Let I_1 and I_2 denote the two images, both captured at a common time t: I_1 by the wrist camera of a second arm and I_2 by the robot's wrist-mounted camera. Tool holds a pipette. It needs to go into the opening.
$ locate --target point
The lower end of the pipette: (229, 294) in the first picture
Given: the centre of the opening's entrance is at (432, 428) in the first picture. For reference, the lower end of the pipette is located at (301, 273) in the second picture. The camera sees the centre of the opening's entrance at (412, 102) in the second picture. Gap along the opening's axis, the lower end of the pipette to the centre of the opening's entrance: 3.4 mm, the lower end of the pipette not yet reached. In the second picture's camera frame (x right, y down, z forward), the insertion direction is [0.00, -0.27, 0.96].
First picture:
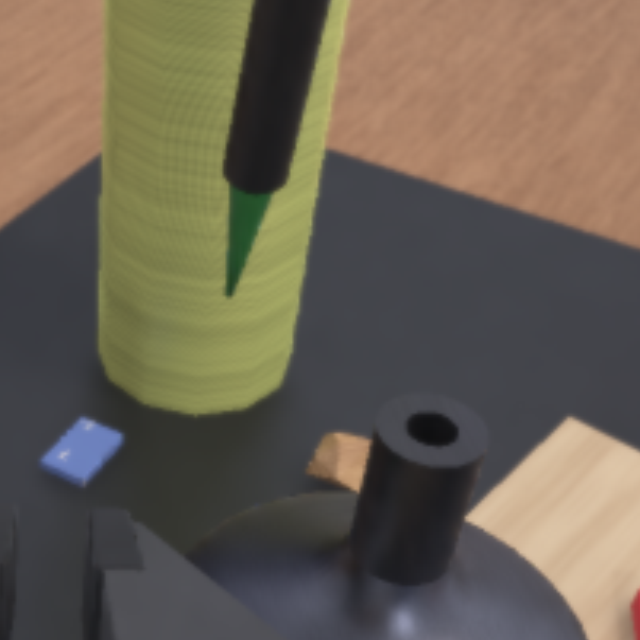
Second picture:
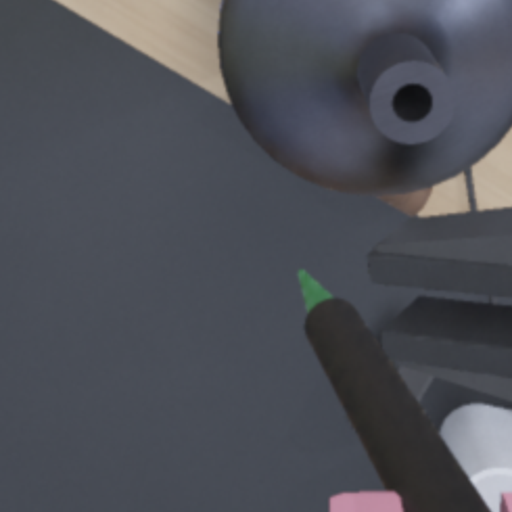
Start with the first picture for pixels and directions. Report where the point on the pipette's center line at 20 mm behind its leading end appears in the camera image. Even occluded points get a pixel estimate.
(255, 171)
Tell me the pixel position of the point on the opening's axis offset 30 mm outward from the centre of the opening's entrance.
(493, 201)
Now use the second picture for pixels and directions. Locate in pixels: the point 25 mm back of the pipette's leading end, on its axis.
(341, 340)
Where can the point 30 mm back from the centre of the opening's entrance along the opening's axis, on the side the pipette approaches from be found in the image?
(447, 170)
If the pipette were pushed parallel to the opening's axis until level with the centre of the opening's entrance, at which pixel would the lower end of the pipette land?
(300, 263)
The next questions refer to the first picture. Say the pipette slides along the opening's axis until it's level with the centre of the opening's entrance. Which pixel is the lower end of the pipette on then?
(226, 316)
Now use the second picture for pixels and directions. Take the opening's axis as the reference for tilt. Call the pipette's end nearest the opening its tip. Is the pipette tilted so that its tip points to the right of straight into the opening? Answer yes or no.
no
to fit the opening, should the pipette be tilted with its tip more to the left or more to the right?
right
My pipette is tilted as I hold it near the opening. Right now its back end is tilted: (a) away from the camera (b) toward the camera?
b
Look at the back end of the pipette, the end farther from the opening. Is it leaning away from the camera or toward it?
Toward it
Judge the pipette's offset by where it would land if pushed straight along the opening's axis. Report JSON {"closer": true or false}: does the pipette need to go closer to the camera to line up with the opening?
{"closer": true}
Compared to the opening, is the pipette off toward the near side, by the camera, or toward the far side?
Toward the far side, 20.3 mm.
